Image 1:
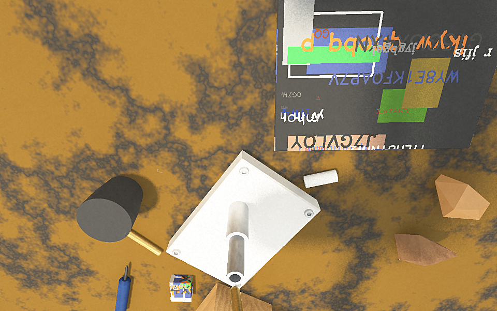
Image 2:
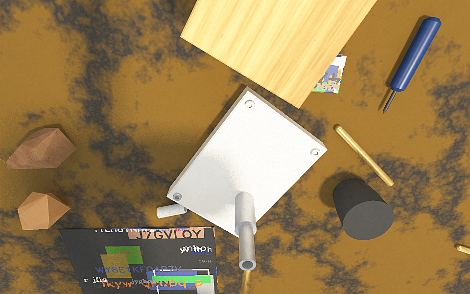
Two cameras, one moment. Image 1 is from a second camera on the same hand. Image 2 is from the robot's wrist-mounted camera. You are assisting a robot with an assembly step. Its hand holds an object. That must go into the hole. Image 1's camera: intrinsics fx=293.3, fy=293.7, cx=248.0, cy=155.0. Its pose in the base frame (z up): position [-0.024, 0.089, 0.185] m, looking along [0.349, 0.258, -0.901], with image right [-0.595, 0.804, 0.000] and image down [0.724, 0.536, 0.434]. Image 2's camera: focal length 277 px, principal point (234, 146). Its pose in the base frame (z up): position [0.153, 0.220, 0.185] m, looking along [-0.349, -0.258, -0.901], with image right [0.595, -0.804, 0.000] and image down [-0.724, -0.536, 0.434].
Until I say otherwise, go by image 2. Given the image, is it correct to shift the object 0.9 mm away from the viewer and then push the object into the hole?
Not yet. Swing the object's tail end 9° to the right, pivoting on its tip. Then make that move, and guide it straight in.
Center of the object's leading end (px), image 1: (234, 287)
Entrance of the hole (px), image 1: (235, 278)
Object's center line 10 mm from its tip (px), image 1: (237, 307)
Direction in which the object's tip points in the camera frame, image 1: [-0.16, -0.42, 0.89]
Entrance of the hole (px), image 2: (247, 264)
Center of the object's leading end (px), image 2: (248, 271)
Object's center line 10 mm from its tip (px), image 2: (245, 289)
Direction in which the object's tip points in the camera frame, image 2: [0.16, -0.44, 0.89]
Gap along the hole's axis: 4.4 mm
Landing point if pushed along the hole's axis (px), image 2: (247, 263)
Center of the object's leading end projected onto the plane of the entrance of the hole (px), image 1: (234, 279)
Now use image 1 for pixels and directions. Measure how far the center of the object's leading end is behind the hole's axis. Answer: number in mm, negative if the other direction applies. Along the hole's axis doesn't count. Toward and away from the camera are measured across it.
0.9
